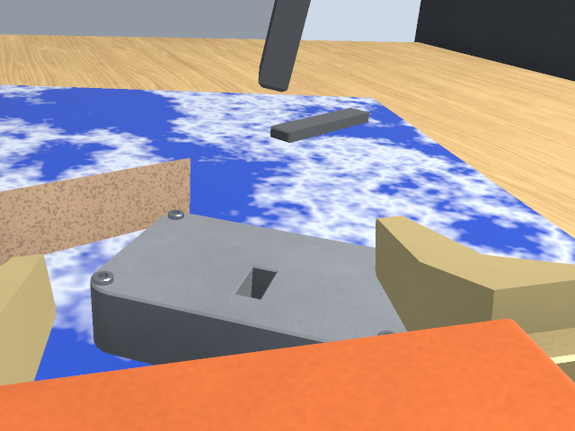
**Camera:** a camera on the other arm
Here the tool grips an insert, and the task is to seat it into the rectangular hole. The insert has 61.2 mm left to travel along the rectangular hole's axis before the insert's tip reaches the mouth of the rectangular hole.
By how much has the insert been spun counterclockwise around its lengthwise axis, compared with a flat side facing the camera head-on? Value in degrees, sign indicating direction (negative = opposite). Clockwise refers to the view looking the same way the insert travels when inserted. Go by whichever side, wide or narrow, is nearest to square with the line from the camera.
+4
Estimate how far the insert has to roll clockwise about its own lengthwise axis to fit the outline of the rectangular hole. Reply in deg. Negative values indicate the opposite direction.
+17
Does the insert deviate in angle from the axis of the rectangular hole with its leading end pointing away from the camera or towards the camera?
away
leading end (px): [271, 82]
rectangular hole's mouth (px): [256, 281]
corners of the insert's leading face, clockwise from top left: [262, 73], [280, 77], [281, 92], [261, 87]
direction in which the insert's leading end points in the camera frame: [-0.25, 0.87, 0.43]
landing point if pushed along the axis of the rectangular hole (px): [258, 278]
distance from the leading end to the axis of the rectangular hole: 1.7 mm
